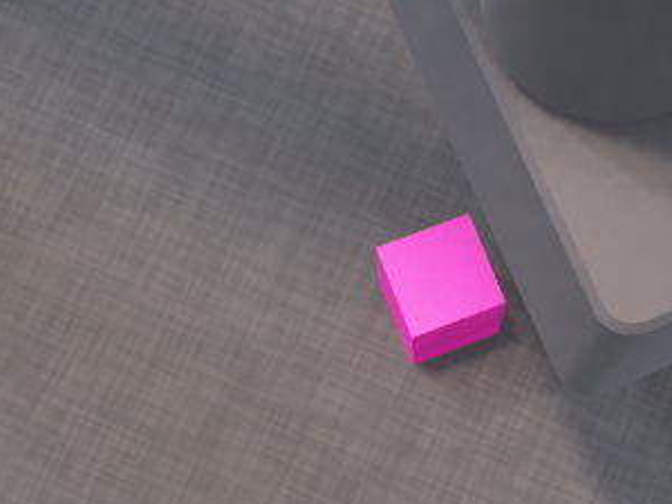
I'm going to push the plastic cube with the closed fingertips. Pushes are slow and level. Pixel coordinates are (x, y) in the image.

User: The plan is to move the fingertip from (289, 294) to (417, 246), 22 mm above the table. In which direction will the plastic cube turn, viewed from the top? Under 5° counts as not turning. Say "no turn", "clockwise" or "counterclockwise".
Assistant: clockwise
